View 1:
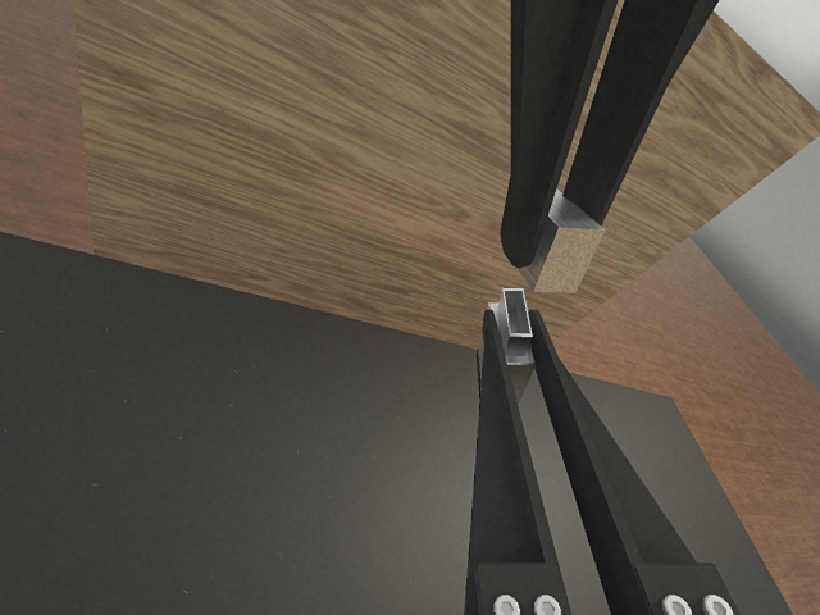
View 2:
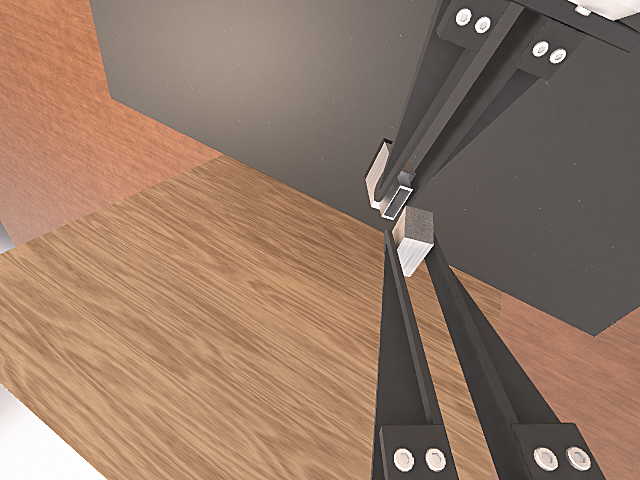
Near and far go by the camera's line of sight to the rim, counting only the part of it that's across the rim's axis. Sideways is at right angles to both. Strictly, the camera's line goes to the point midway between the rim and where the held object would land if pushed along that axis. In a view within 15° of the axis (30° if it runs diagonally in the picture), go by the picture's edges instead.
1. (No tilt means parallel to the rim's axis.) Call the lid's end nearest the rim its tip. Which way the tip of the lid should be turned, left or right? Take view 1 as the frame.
It should be turned to the right.

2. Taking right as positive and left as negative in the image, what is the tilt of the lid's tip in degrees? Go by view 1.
-3°

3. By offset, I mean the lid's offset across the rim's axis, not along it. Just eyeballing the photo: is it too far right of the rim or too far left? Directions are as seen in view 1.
It's too far right.

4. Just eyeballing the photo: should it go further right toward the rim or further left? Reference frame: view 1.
It should go further left.

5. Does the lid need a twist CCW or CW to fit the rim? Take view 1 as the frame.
It needs a 10° twist CW.

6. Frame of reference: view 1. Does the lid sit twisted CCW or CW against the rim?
It sits twisted 10° CCW.

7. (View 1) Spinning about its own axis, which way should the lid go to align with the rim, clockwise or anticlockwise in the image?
It should go clockwise.

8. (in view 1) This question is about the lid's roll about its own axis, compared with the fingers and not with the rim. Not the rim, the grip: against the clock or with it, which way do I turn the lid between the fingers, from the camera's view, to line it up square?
against

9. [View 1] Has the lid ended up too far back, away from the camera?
No

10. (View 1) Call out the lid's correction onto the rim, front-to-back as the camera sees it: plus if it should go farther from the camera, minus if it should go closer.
+3 mm

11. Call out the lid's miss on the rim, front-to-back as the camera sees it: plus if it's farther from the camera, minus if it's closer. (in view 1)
-3 mm

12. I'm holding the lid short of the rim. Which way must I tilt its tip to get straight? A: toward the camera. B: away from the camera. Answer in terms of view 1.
B

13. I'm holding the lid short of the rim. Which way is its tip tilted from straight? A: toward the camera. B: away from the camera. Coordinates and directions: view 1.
A

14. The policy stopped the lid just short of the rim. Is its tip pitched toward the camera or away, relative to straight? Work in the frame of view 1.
Its tip is pitched toward the camera.
